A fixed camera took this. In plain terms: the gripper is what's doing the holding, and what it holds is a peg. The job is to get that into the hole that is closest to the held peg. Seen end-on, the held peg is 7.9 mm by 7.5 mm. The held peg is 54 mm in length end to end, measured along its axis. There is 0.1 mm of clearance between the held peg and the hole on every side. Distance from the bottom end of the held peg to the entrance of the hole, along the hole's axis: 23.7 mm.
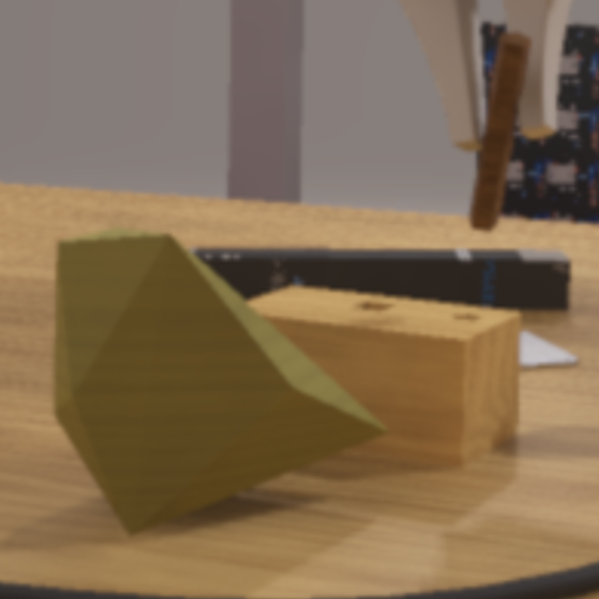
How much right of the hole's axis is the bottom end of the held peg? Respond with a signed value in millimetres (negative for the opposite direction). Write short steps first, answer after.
Bottom at [482, 224], hole at [467, 317]
Gap along the axis ≈ 23.7 mm
Pushed straight in, it lands at [479, 314]
Its miss has a component of 12.7 px right
Scale that way ≈ 3.85 px/mm
Offset = 12.7 / 3.85 = 3.3 mm
Answer: 3.3
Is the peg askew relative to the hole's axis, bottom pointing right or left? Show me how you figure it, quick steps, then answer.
Bottom at [482, 224]
50 mm back along its center line: [513, 53]
If it were straight, that would be at [487, 32]
The difference has a component of 25.3 px right
At about 3.97 px/mm, that's 25.3 / 3.97 = 6.4 mm
Its upper end leans asin(6.4 / 50) = 7° that way, so its bottom points left
Answer: Left
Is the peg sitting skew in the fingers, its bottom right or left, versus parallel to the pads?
Left
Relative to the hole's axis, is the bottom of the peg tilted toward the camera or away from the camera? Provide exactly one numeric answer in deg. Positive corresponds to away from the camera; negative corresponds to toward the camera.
23
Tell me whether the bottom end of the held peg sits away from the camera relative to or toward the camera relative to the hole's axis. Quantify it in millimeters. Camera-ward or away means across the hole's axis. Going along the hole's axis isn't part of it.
Unclear from this view: somewhere between 1.0 mm toward and 15.0 mm away. I'd look again from closer, or from another side.
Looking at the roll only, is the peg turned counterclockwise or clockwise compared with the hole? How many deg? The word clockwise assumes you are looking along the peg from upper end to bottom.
Can't tell exactly from this view: somewhere between 40 degrees clockwise and 7 degrees counterclockwise. I'd look again from closer, or from another side.
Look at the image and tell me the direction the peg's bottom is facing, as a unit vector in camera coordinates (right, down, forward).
[-0.16, 0.89, 0.44]
